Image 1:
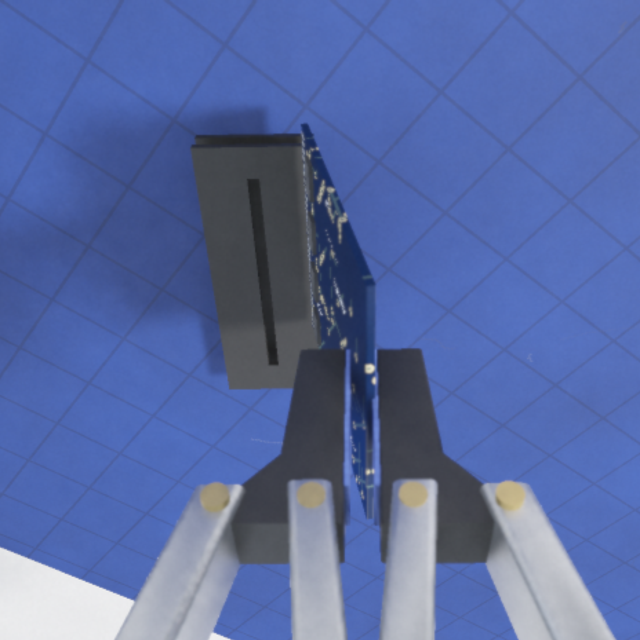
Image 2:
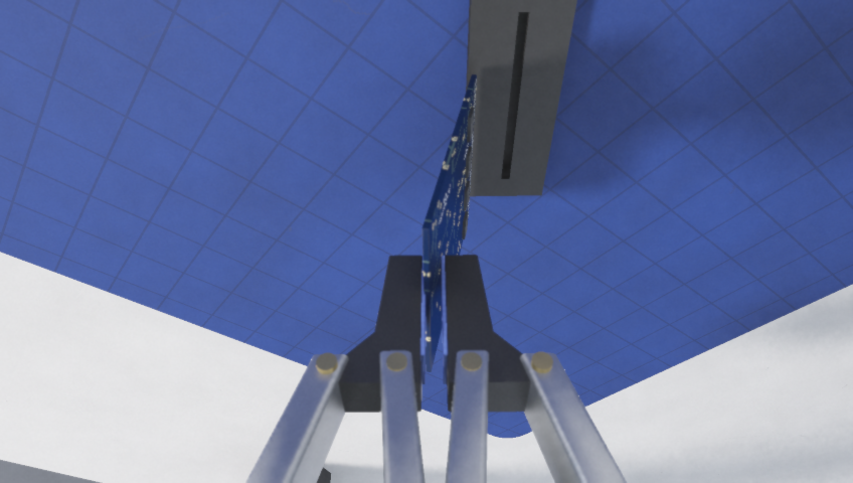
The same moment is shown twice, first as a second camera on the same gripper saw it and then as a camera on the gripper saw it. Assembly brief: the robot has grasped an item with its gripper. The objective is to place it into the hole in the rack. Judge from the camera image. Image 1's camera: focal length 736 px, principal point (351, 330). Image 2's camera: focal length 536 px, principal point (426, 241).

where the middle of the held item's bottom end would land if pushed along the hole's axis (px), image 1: (310, 227)
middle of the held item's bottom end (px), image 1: (310, 234)
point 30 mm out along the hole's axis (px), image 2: (525, 163)
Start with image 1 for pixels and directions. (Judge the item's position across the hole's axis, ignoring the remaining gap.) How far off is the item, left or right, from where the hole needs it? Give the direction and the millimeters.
10 mm right
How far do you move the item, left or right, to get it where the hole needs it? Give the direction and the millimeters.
10 mm left
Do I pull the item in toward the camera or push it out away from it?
Push it out away from the camera, 19 mm.
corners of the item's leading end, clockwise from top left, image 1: (300, 127), (307, 126), (317, 322), (312, 323)
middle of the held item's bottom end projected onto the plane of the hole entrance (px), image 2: (469, 148)
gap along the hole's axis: 3 mm
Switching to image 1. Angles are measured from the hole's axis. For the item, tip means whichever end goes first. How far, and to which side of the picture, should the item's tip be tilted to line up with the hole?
12° to the right
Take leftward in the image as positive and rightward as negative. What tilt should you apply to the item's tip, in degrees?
-12°
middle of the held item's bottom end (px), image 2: (470, 154)
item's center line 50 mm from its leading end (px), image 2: (441, 259)
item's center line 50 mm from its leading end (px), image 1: (350, 356)
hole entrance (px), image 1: (264, 280)
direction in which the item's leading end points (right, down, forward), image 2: [0.22, -0.70, 0.68]
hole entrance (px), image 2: (513, 106)
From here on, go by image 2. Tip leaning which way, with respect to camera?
Away from the camera.
